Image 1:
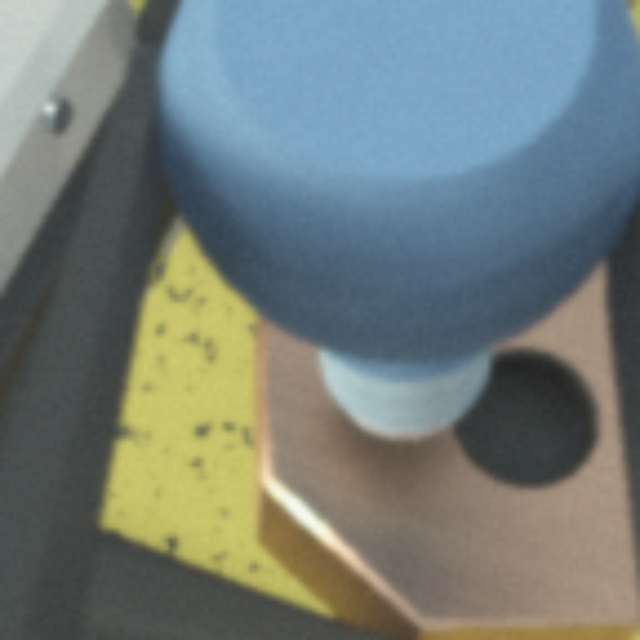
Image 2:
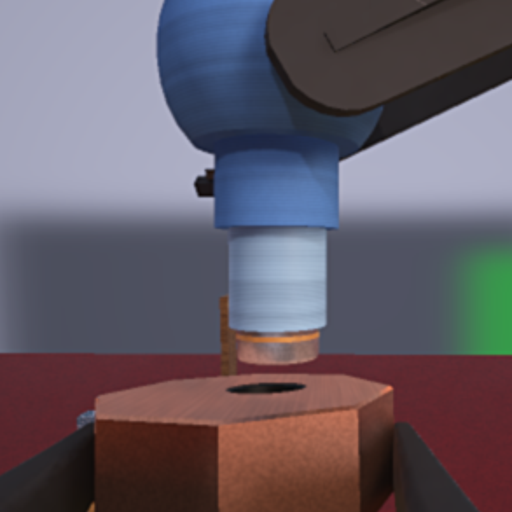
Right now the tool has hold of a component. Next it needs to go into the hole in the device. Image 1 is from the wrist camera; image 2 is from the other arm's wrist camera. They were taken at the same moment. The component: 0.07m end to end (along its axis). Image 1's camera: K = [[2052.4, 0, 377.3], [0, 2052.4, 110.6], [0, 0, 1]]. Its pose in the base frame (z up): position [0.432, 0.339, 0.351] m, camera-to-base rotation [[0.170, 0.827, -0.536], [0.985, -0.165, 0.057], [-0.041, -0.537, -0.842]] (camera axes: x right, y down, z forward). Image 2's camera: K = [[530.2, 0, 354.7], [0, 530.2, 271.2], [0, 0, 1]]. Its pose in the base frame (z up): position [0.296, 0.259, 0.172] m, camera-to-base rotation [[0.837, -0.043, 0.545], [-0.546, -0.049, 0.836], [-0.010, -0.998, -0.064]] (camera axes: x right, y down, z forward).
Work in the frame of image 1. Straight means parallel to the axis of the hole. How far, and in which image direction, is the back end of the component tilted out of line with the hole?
6° to the left

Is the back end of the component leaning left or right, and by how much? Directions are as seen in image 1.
Left, 6°

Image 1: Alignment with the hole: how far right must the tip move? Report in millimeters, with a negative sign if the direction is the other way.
13.9

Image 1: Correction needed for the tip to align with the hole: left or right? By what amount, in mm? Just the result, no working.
right, 13.9 mm
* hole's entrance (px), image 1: x=526, y=416
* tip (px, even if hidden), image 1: x=405, y=375
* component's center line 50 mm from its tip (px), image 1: x=404, y=140
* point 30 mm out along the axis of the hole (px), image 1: x=571, y=303
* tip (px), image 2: x=278, y=356
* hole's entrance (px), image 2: x=266, y=387
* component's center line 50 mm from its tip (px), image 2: x=277, y=87
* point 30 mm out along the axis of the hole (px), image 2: x=265, y=247
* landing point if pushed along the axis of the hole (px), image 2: x=278, y=397
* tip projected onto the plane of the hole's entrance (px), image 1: x=398, y=401

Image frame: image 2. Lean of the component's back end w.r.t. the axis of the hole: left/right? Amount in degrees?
0°

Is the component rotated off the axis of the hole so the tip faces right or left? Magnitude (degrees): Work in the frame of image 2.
0°

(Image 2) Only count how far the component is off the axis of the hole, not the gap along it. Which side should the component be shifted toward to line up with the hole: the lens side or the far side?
the far side

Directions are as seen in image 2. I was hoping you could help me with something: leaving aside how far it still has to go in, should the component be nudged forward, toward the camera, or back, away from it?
back
